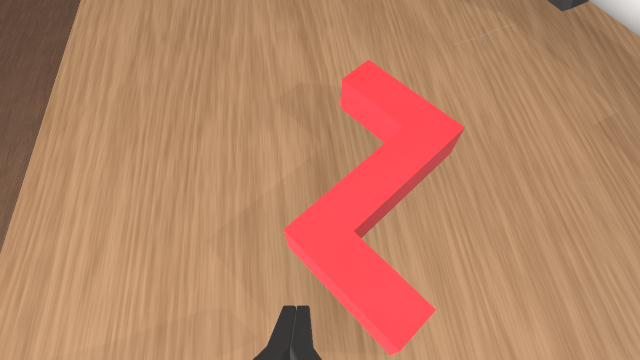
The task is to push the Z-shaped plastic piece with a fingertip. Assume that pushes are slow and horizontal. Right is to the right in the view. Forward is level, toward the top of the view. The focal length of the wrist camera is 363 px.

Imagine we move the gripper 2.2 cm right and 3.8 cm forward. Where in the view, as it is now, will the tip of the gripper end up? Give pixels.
[357, 218]

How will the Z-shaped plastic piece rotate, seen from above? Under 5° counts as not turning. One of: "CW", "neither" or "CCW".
neither
